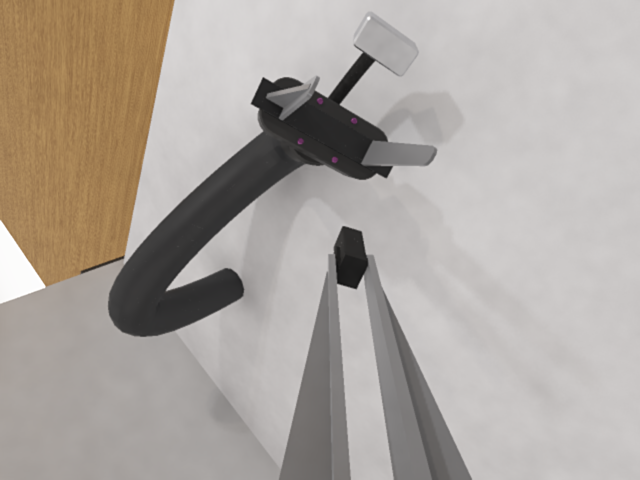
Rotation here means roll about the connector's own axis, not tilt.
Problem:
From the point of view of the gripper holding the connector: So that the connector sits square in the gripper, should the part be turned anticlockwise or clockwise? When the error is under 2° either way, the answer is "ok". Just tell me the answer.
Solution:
Anticlockwise

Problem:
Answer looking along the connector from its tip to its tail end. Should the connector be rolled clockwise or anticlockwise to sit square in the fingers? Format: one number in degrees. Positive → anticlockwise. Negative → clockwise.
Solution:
-18

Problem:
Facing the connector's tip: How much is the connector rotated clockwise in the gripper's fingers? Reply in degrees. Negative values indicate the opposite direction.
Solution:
-18
